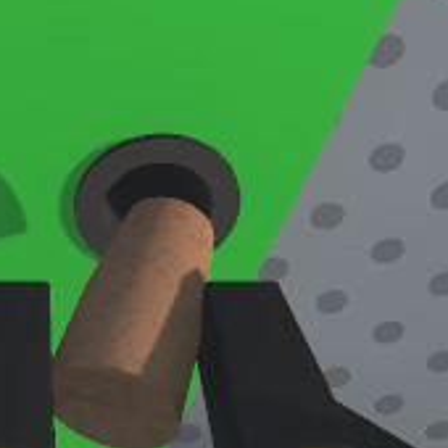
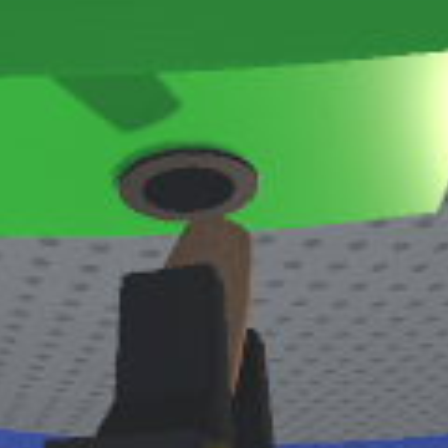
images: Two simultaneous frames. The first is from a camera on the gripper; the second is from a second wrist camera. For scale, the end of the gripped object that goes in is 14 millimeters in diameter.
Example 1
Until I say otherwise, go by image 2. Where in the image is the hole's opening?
x=188, y=190
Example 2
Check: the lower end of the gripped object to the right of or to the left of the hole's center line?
right
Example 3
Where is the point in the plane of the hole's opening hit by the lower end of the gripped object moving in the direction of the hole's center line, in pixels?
x=213, y=186
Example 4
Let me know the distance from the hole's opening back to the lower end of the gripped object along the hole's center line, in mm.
9.6 mm
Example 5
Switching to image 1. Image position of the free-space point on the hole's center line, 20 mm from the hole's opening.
x=176, y=312
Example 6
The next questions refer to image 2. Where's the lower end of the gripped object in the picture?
x=216, y=240
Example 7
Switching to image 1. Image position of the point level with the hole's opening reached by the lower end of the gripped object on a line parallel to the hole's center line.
x=161, y=183
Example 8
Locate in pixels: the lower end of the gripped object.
x=169, y=229
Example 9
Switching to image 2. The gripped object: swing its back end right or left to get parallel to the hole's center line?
right
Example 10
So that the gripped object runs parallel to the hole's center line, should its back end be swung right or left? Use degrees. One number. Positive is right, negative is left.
13.6
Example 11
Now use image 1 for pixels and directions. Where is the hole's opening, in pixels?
x=157, y=208
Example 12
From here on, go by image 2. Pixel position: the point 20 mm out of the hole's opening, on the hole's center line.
x=193, y=307
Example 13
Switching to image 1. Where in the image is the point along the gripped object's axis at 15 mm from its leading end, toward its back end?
x=138, y=323
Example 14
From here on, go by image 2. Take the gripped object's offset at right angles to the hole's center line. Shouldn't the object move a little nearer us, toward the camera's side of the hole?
No
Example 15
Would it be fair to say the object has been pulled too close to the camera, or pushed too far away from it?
pulled
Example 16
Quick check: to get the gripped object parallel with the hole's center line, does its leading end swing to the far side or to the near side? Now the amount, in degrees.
near side, 17.1°
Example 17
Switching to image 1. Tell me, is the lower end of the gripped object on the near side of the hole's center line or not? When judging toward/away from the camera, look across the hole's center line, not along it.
yes
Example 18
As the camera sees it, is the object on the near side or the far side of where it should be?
the near side
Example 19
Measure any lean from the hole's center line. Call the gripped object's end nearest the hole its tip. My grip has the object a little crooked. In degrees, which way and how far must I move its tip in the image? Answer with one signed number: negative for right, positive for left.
21.2°
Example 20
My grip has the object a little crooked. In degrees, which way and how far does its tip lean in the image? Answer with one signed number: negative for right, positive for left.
-21.2°
